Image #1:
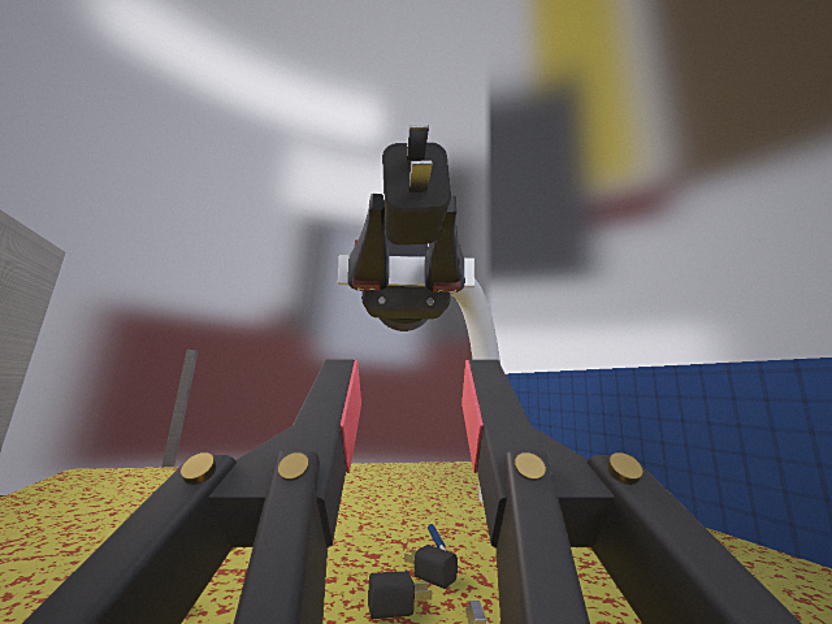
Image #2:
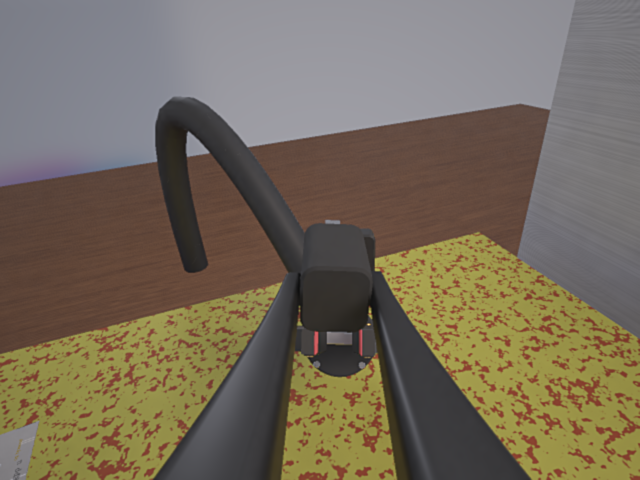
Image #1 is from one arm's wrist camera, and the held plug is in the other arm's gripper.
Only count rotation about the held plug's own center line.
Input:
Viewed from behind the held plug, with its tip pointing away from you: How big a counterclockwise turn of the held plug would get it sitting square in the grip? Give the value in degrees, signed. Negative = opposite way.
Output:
5
